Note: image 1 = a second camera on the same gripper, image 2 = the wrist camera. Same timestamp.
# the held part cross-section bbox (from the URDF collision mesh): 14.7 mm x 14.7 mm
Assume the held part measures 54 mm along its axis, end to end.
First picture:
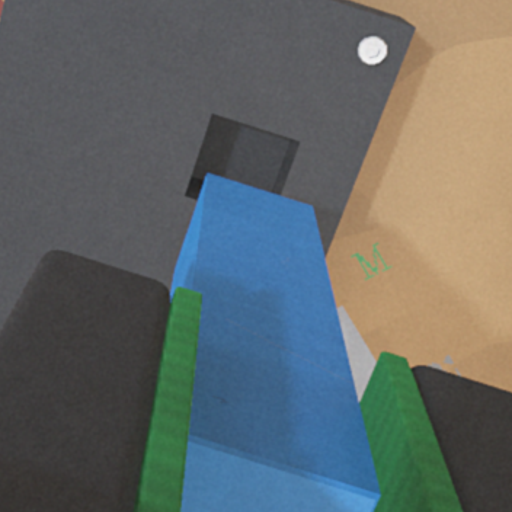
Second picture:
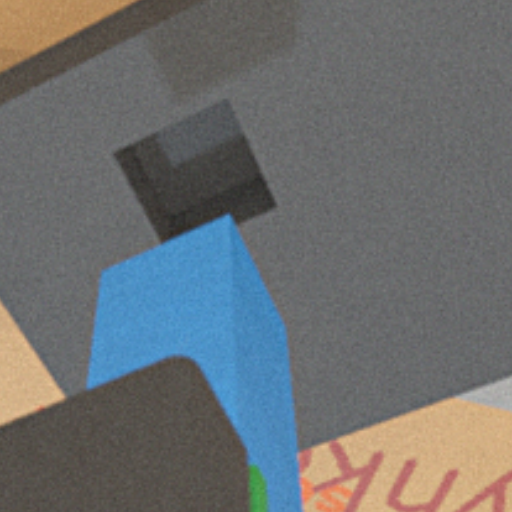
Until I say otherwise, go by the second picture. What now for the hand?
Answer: It's lined up and straight, so guide it straight in.
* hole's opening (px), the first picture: [241, 169]
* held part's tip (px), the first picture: [242, 237]
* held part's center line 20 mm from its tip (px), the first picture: [242, 310]
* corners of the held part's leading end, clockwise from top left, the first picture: [207, 172], [312, 205], [276, 300], [175, 268]
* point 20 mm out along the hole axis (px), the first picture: [241, 213]
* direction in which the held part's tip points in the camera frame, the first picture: [0.07, -0.24, 0.97]
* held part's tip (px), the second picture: [195, 298]
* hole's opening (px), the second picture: [196, 180]
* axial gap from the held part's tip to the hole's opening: 28.1 mm
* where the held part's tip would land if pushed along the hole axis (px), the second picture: [196, 179]
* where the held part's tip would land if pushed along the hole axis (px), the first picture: [242, 169]
